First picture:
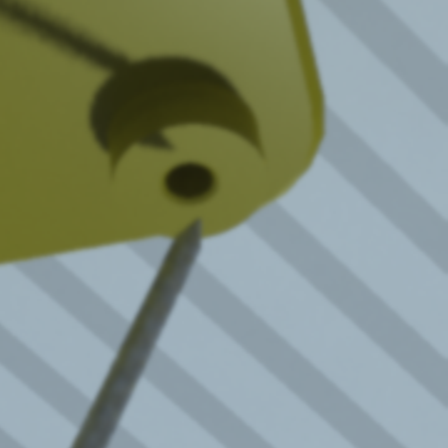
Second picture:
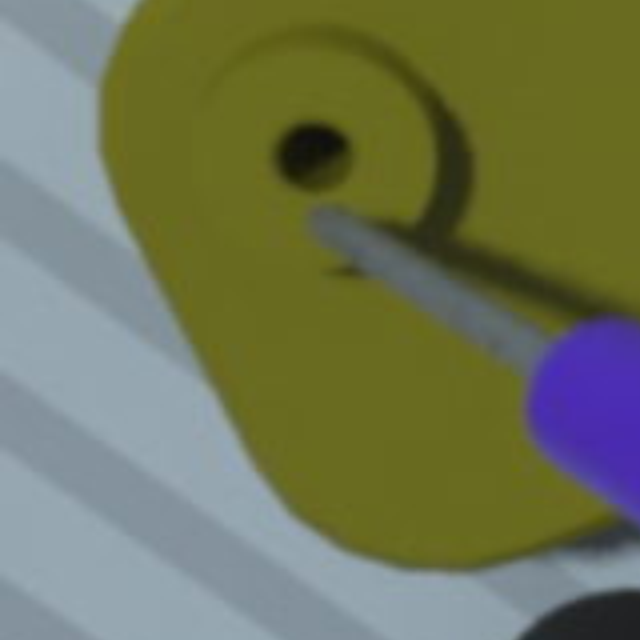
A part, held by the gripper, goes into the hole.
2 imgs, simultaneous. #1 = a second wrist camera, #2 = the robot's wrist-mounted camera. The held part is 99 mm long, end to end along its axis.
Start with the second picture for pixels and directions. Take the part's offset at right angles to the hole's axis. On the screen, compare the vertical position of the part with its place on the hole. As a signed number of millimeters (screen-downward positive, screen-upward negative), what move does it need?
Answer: -1 mm
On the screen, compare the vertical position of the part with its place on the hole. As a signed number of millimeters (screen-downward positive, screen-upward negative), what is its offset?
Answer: +1 mm
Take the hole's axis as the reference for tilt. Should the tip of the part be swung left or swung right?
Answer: It should be swung right.
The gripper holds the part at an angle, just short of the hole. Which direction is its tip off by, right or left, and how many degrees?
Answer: Left, 21 degrees
